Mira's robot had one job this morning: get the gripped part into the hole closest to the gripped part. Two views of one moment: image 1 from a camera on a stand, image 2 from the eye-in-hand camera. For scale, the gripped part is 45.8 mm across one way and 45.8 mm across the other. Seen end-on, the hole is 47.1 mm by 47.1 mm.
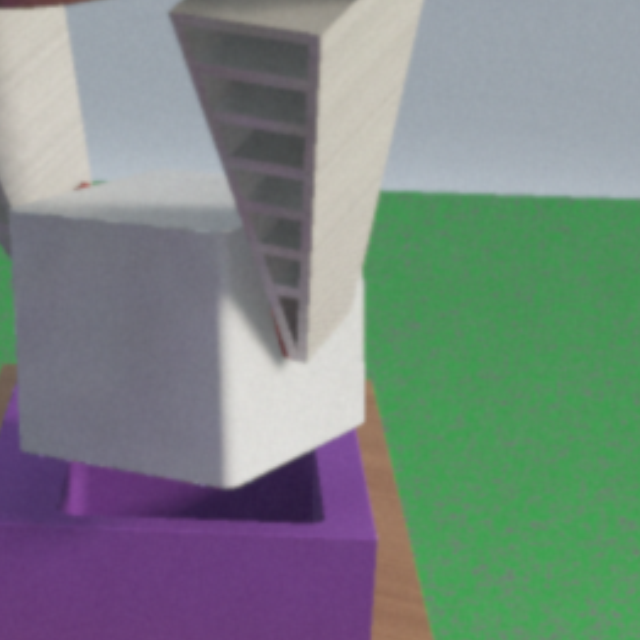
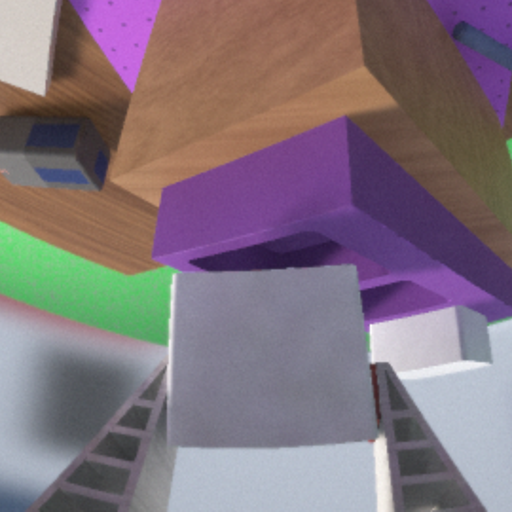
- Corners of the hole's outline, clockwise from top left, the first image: (74, 434), (315, 444), (325, 524), (55, 514)
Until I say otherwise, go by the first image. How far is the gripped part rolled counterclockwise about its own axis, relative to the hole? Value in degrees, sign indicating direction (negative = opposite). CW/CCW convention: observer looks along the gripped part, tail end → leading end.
-34
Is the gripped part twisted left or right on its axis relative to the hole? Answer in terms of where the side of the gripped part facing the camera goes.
Left
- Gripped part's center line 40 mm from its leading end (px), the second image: (277, 436)
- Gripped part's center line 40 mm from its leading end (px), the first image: (188, 216)
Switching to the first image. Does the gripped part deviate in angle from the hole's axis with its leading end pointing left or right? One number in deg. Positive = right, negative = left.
4
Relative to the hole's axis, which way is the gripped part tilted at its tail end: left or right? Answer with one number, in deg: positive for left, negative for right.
4
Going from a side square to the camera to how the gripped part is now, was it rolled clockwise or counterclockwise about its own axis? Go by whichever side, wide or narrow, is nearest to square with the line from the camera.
Clockwise
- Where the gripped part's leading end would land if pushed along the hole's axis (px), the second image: (271, 261)
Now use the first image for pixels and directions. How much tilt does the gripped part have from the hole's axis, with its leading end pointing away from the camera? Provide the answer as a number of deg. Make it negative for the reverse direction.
0
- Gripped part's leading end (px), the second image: (270, 297)
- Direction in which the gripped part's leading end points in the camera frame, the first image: [0.02, 0.98, 0.20]
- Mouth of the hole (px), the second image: (292, 270)
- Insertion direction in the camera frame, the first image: [-0.06, 0.98, 0.20]
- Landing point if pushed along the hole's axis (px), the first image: (192, 494)
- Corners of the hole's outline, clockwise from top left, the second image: (183, 261), (312, 228), (395, 273), (279, 298)
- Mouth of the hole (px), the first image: (193, 476)
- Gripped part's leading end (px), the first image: (195, 435)
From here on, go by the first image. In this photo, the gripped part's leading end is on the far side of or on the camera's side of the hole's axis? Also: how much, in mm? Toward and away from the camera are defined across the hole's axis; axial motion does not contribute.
Camera's side, 10 mm
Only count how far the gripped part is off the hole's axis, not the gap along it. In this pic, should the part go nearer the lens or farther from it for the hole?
Farther
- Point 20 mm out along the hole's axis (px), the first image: (198, 372)
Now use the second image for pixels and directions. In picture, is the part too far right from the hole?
No
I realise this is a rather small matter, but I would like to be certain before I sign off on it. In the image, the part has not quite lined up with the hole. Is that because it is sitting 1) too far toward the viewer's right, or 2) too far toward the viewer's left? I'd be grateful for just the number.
2
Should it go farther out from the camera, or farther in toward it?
Farther out from the camera, 8 mm.
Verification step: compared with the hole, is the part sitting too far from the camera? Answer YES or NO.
NO
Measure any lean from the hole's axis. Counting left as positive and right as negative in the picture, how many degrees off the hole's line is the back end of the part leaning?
-4°
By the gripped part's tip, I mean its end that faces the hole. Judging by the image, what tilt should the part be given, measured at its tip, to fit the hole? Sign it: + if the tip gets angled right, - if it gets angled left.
4°
